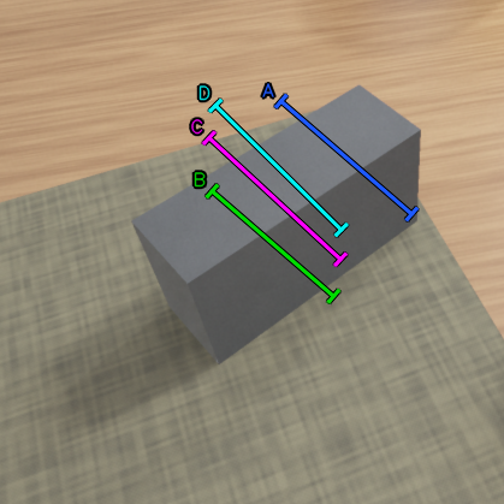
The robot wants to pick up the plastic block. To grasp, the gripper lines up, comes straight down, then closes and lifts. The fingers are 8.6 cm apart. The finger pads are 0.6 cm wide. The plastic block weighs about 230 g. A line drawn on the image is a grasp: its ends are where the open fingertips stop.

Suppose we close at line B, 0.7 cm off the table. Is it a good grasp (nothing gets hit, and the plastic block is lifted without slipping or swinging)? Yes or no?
Yes
